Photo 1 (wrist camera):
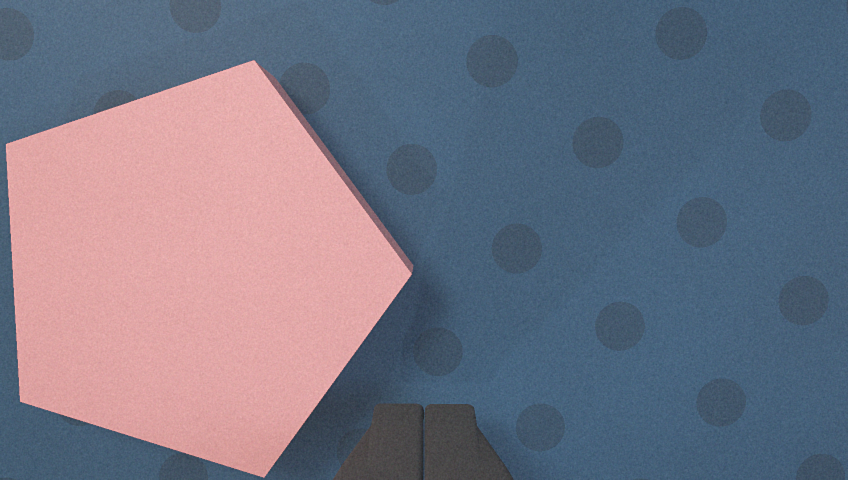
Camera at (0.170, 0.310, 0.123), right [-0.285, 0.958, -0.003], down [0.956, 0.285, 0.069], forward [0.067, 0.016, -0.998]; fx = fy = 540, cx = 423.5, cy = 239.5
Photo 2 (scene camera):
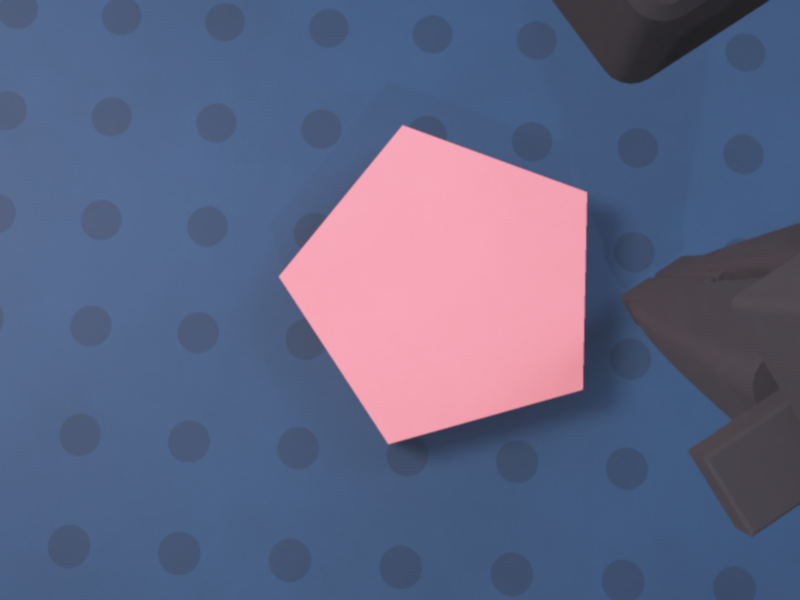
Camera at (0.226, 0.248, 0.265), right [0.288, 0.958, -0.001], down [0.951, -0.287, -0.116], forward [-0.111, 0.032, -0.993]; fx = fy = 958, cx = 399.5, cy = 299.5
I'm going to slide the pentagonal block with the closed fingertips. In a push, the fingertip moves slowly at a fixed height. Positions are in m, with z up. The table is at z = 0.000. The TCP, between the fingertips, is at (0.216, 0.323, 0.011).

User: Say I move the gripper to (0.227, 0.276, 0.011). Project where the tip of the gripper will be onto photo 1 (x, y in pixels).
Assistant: (195, 409)

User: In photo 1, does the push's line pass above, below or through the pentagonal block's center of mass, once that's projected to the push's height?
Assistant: Below it

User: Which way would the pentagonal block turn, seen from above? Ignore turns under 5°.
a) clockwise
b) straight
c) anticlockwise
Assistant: a

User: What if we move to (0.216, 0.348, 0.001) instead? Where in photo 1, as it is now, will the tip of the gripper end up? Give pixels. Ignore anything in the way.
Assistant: (523, 435)

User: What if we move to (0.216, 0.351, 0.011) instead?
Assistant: (548, 459)
